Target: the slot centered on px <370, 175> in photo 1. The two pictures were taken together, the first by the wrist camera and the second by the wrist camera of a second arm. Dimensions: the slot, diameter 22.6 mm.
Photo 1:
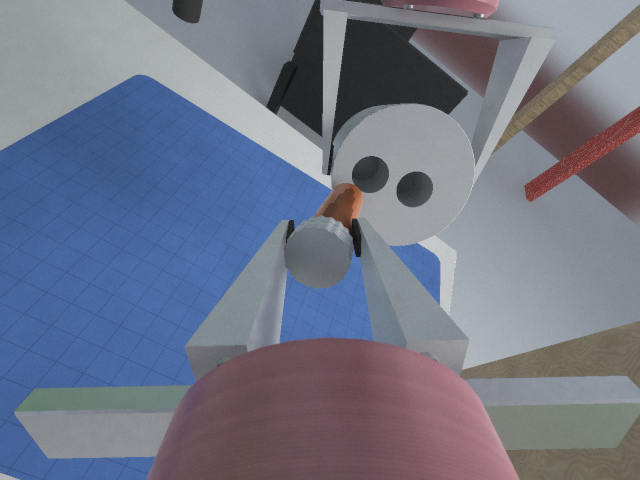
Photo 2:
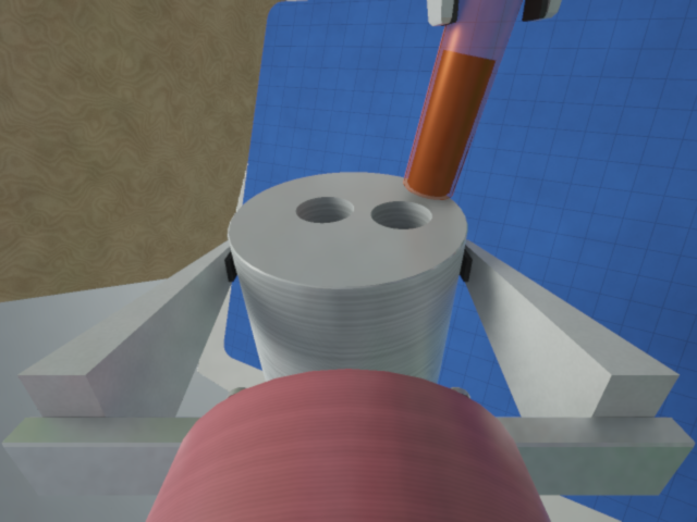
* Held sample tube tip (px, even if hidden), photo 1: (346, 199)
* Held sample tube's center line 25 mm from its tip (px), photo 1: (340, 210)
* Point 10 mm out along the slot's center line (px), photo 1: (372, 178)
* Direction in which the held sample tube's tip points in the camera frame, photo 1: [0.21, -0.37, 0.90]
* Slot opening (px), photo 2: (400, 214)
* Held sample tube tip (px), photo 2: (427, 190)
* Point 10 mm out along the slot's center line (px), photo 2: (402, 189)
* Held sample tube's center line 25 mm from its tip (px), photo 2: (447, 126)
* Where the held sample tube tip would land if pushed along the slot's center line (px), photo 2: (426, 195)
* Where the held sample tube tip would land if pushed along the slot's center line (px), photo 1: (346, 198)
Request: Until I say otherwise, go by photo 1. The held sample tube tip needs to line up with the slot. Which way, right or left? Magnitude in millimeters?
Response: 14.2 mm right
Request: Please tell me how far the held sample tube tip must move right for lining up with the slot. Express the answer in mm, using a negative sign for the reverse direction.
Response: 14.2
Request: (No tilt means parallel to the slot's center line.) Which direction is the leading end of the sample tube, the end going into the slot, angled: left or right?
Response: right
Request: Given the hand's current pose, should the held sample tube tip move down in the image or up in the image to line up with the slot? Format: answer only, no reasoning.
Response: Up
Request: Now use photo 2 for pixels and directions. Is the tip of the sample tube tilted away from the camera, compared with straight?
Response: No
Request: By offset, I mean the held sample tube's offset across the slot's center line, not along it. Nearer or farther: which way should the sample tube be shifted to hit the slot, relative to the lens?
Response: Nearer
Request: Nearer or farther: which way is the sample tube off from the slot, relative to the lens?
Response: Farther
